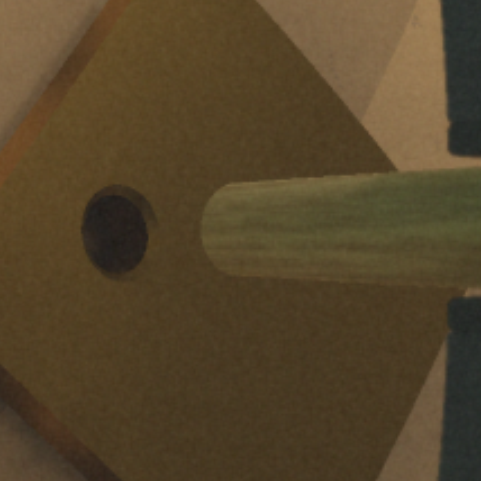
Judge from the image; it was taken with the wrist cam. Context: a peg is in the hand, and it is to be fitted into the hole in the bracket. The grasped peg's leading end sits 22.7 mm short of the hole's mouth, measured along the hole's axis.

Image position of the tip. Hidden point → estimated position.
[238, 229]

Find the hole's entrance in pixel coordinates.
[121, 233]

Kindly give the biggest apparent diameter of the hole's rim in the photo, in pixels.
80

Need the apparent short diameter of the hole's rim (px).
63

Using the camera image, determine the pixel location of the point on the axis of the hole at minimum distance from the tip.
[263, 202]

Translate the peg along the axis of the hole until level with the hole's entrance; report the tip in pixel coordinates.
[96, 256]

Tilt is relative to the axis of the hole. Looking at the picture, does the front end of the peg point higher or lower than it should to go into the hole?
higher

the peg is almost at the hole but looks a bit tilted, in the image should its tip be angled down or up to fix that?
its tip should be angled down.

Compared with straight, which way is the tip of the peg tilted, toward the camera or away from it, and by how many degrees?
Away from the camera, 7°

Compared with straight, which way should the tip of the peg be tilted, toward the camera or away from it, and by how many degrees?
Toward the camera, 7°

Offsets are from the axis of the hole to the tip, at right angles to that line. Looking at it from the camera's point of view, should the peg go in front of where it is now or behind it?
behind

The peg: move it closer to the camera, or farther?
Farther
